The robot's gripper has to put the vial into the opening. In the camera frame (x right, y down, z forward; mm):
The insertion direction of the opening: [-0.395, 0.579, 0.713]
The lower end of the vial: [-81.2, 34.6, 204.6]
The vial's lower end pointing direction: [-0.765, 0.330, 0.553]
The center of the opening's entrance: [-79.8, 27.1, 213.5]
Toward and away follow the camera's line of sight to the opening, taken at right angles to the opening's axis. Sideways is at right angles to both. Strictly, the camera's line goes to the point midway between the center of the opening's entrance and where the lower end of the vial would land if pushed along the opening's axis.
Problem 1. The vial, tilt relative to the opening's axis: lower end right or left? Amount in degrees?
left, 27 degrees
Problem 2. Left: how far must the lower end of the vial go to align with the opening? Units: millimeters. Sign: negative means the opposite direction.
-2.4
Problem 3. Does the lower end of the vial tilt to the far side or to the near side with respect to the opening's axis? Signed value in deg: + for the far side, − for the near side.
7
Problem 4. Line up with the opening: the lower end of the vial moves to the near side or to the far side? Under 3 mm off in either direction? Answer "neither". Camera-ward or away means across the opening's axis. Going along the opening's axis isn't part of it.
far side
